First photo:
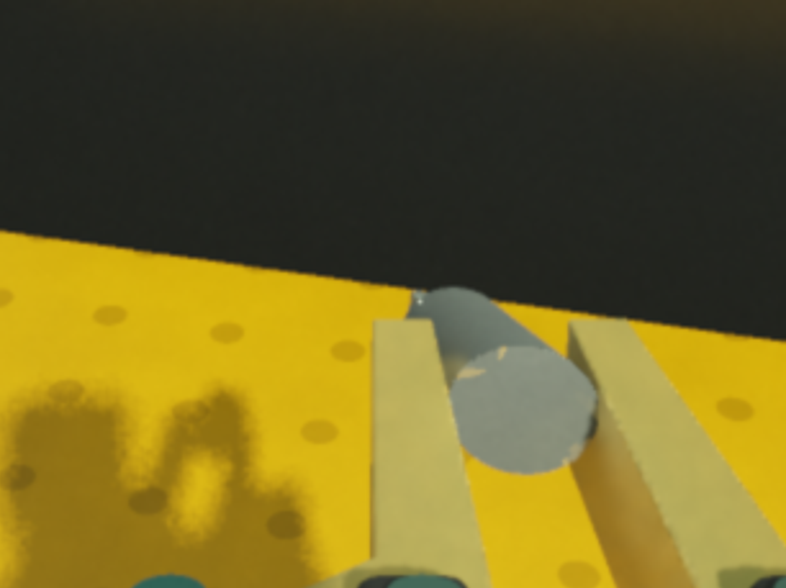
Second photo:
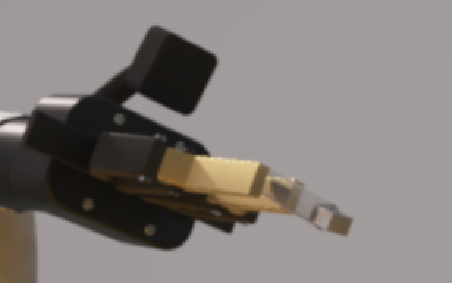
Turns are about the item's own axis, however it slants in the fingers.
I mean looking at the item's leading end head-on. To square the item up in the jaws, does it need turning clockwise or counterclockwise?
Clockwise

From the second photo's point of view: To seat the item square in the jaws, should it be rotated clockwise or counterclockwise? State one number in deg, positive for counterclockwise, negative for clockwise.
-7

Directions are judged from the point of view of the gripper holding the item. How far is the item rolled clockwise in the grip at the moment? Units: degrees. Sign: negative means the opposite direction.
+7

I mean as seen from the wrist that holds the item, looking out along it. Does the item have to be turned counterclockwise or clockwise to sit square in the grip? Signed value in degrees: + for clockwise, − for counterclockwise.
-7
